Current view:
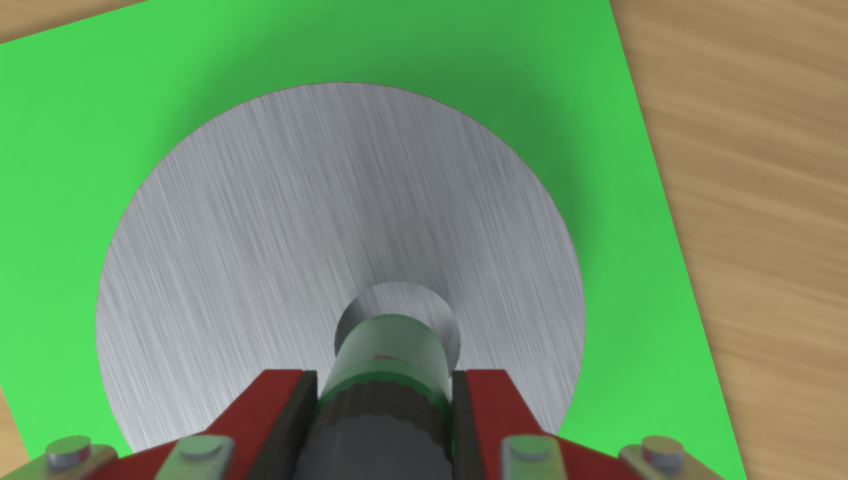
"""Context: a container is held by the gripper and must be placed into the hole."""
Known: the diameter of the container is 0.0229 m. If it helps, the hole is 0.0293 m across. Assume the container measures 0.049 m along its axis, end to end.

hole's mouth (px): (398, 344)
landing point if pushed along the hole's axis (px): (391, 350)
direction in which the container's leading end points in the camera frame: [0.00, -0.14, 0.99]
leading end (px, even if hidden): (392, 363)
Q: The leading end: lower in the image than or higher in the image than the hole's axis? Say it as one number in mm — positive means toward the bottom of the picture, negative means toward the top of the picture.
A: 1.5
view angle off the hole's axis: 14°
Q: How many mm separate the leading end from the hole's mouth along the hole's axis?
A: Unclear when looking along the axis: probably 8 to 23 mm. A look from the side would settle it.
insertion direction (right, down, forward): [-0.08, -0.06, 0.99]
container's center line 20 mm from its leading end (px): (387, 401)
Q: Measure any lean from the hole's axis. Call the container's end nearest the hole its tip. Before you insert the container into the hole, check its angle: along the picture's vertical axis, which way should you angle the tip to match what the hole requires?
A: Down
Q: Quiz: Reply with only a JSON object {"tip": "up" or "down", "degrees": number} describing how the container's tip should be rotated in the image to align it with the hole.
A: {"tip": "down", "degrees": 5}
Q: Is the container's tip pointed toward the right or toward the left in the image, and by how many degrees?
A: Toward the right, 5°
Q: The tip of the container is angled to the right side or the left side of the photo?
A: It is angled to the right side.
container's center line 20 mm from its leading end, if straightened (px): (396, 392)
